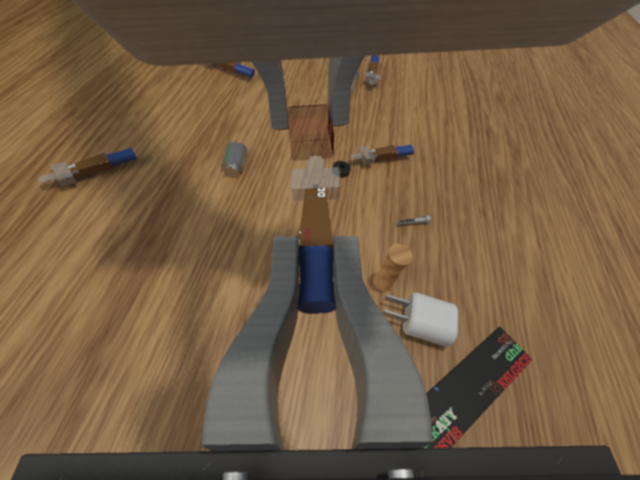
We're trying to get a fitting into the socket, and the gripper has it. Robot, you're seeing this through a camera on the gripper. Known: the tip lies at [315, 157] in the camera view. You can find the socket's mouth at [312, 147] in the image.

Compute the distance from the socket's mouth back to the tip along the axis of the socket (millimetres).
11 mm
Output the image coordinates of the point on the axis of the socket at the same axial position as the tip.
[314, 163]
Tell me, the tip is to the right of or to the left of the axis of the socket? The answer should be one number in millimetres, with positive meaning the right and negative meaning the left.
+1
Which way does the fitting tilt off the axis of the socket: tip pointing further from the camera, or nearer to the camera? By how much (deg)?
further, 1 degree
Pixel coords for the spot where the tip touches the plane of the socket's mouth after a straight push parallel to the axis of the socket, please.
[312, 140]
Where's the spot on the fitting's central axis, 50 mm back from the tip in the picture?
[316, 251]
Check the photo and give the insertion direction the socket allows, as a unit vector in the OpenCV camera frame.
[-0.11, -0.80, 0.59]
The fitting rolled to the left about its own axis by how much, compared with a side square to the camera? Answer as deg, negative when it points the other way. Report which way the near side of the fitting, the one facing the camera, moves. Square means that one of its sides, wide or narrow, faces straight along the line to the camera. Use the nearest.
+3
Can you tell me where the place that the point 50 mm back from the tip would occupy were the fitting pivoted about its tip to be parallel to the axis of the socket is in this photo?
[330, 251]
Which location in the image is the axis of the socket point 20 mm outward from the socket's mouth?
[317, 177]
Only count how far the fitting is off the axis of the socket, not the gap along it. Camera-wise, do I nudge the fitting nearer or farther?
farther
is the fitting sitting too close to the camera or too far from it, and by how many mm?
too close to the camera, 4 mm
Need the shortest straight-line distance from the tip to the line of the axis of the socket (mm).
4 mm
